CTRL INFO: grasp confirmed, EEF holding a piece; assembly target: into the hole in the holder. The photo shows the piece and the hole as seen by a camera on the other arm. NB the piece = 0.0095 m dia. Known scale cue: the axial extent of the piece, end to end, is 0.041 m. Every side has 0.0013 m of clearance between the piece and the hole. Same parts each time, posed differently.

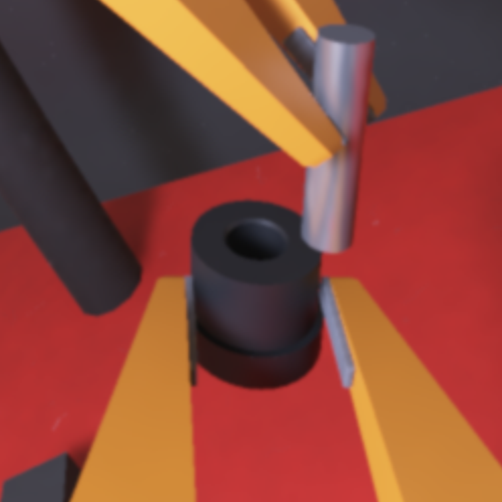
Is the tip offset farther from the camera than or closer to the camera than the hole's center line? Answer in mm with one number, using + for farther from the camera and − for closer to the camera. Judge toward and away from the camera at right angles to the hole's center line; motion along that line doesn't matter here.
-6.8
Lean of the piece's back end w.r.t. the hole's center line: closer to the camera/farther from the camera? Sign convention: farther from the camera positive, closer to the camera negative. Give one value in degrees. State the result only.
0

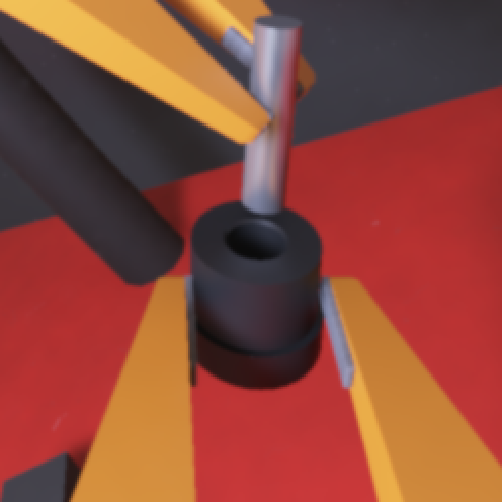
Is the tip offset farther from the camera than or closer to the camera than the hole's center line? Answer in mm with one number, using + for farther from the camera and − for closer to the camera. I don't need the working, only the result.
9.2
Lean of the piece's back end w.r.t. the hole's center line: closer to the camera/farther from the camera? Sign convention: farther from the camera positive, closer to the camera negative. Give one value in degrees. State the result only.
3

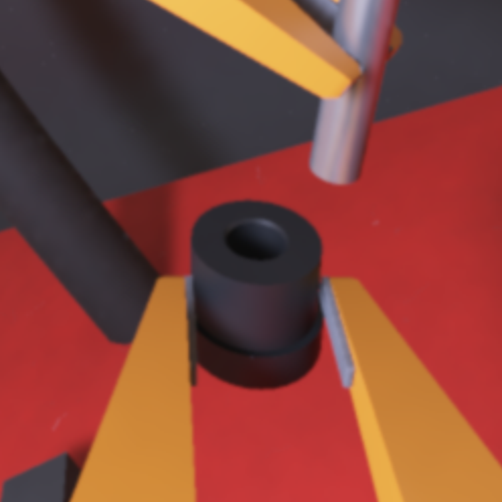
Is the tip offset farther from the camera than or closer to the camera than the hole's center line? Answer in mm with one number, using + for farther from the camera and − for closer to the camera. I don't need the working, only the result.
-2.8
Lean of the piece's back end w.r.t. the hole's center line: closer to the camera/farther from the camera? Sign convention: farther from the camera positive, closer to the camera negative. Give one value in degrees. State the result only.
-3

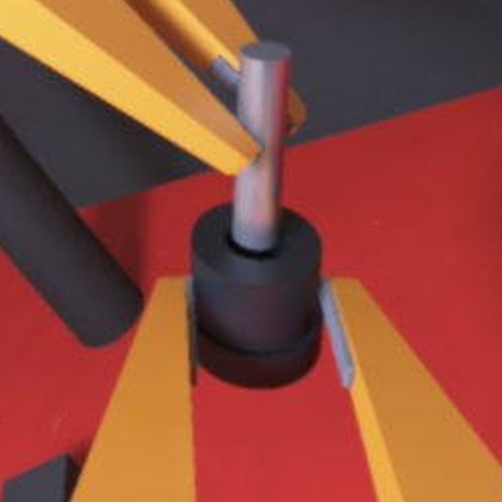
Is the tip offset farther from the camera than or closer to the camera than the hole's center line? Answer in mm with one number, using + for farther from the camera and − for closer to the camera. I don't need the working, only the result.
0.0
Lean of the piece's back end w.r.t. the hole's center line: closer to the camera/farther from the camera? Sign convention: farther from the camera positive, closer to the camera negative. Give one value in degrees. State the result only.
0

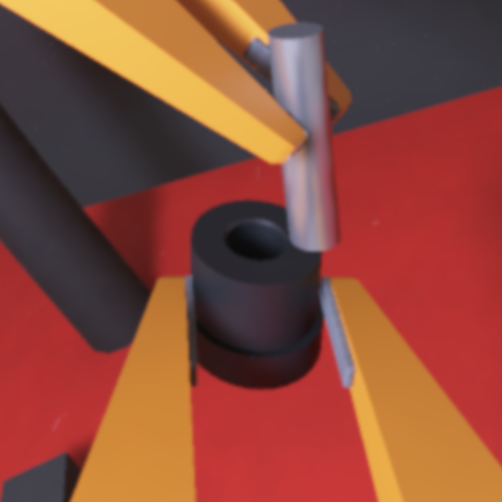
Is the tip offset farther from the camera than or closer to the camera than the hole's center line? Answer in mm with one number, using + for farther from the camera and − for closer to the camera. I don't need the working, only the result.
-7.0
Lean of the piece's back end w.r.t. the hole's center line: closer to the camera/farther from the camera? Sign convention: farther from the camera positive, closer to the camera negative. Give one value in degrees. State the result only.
3

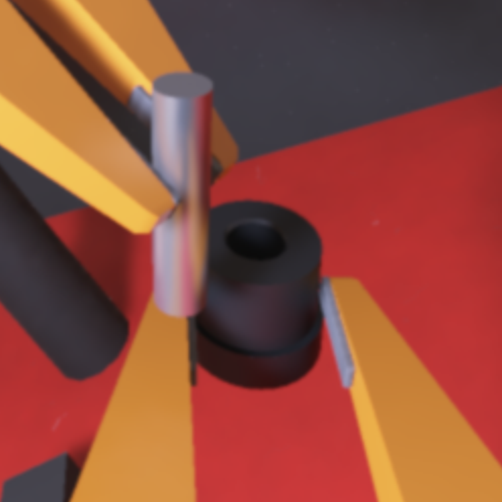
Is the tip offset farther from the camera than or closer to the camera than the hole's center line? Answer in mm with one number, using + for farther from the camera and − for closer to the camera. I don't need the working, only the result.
-22.4
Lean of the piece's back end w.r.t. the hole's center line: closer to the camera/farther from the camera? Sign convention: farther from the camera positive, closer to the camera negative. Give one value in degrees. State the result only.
0

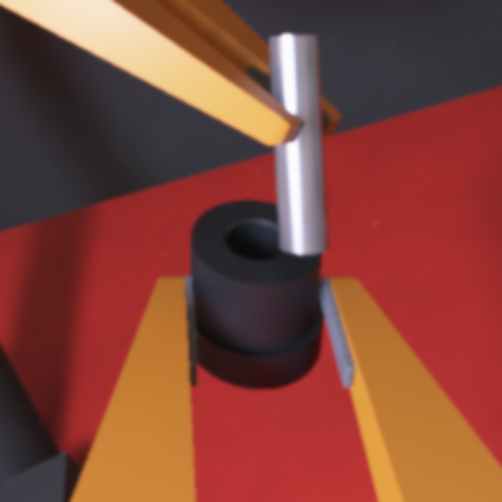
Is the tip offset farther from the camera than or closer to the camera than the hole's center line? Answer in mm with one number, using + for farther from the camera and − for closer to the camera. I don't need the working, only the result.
-5.8
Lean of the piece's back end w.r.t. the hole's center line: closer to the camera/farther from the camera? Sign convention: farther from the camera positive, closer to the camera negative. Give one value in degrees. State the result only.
24
